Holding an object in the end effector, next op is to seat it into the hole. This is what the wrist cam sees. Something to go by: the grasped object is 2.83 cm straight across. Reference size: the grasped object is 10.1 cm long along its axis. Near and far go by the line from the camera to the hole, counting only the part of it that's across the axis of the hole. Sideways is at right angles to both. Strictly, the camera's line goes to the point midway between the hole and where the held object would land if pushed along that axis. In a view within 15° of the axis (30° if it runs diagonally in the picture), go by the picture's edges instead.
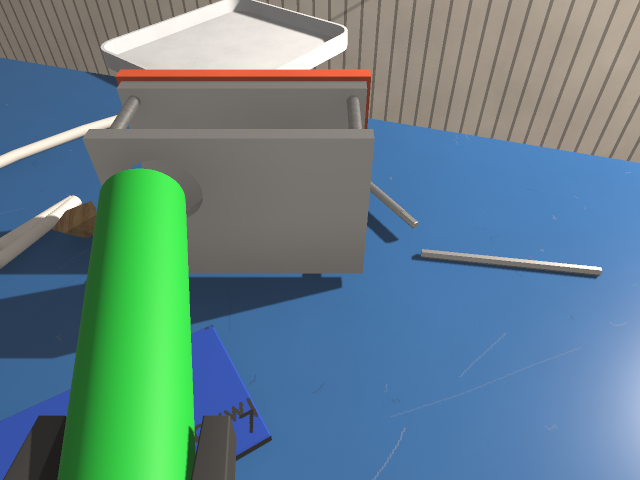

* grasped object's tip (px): (143, 200)
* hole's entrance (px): (164, 191)
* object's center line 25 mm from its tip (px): (140, 253)
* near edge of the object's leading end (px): (154, 170)
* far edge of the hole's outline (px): (153, 216)
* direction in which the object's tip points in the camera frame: [-0.22, -0.72, 0.66]
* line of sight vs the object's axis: 42°
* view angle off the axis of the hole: 42°
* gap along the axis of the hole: 12 mm
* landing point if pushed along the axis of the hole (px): (152, 180)
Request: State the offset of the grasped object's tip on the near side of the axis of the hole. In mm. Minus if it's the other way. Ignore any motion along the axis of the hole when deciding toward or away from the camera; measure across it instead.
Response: 3
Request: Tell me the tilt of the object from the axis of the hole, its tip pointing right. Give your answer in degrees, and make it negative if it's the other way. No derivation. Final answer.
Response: -13
